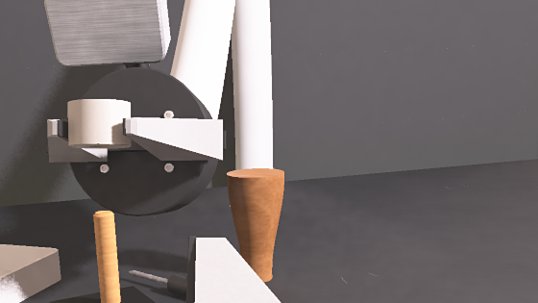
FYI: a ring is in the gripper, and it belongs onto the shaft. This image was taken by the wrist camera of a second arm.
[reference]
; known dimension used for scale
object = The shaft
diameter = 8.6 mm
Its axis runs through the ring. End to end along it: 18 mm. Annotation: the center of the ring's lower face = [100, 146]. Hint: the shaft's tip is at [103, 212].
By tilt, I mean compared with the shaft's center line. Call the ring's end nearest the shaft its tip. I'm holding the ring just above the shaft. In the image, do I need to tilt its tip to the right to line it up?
Yes
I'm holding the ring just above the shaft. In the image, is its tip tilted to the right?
No
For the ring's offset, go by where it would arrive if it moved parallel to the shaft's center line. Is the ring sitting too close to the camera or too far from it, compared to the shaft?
Too far
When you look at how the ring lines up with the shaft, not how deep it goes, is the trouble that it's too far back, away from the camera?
Yes
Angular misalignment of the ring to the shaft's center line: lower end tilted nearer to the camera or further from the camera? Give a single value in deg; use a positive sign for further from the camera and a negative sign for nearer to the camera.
-10
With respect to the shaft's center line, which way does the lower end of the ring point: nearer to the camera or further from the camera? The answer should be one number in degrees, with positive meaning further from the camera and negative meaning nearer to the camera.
-10
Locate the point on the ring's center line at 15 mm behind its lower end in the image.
[99, 109]
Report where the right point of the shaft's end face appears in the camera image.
[111, 211]
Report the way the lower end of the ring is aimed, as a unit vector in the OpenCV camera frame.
[0.01, 1.00, 0.10]
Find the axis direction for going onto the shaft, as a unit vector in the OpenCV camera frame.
[0.05, 0.96, 0.28]
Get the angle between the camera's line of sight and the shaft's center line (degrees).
78°
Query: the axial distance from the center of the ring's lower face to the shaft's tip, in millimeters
27 mm
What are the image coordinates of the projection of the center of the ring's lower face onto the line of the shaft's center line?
[98, 147]
